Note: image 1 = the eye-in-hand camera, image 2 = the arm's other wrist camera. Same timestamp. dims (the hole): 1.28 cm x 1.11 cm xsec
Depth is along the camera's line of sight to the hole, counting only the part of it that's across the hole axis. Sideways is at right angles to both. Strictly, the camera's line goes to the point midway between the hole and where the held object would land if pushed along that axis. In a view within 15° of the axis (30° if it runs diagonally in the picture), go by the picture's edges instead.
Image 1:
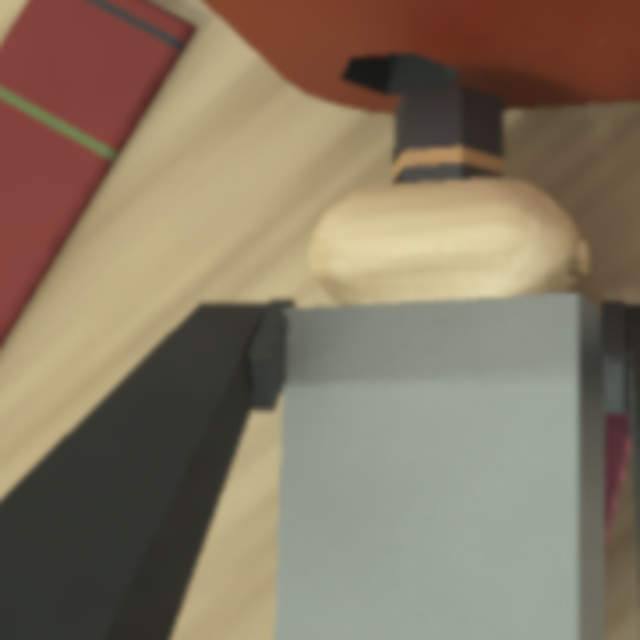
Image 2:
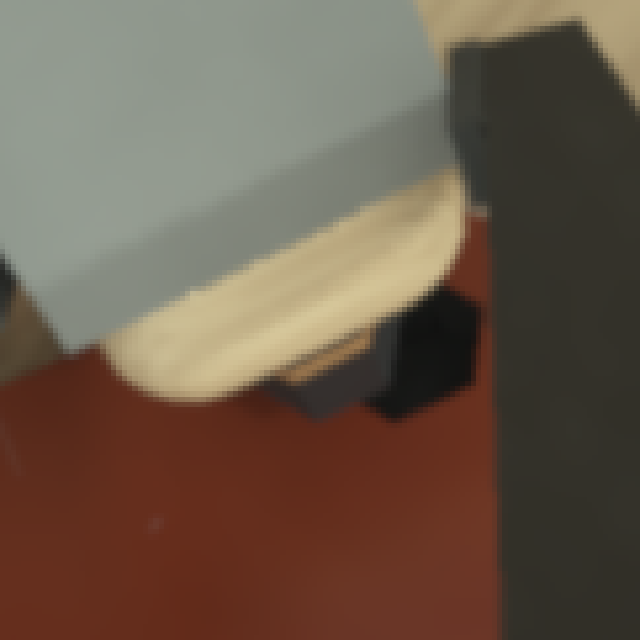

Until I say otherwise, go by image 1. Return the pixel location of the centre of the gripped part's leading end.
[449, 101]
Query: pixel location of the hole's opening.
[399, 75]
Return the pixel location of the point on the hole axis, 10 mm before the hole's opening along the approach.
[396, 169]
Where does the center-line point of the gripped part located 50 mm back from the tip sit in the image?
[441, 610]
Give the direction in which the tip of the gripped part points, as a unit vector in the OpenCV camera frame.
[0.00, -0.98, 0.21]
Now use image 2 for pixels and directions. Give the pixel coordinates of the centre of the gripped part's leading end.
[329, 354]
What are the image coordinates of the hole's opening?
[405, 344]
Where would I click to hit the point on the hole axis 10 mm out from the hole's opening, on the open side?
[374, 278]
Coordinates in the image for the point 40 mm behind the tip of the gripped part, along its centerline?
[158, 30]
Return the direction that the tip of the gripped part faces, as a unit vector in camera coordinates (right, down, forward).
[0.24, 0.55, 0.80]
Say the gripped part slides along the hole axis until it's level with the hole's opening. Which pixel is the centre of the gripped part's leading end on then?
[339, 374]
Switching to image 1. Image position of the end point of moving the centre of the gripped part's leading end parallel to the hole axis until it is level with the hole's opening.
[450, 71]
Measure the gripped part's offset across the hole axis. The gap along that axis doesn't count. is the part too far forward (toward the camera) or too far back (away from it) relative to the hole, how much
too far forward, 1.6 mm
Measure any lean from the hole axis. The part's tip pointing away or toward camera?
toward
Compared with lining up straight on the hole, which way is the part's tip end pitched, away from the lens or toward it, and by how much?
Toward the lens, 2°
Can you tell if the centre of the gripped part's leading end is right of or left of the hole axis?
right
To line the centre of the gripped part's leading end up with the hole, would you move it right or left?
left
